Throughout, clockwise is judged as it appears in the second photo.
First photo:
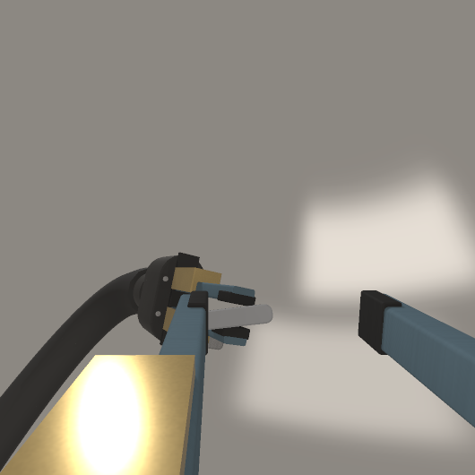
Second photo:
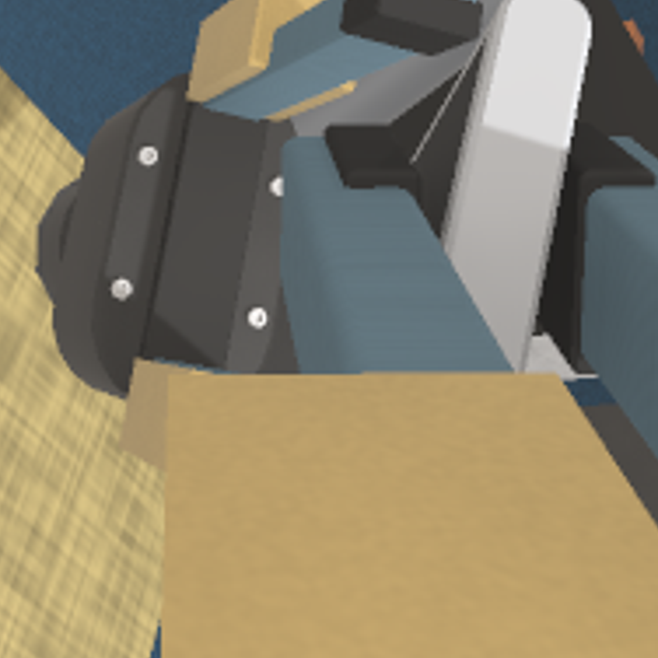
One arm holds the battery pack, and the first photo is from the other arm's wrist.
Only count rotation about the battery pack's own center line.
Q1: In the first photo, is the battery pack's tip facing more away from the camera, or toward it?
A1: toward

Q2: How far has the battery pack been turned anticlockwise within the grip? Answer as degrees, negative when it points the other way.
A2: -17.6
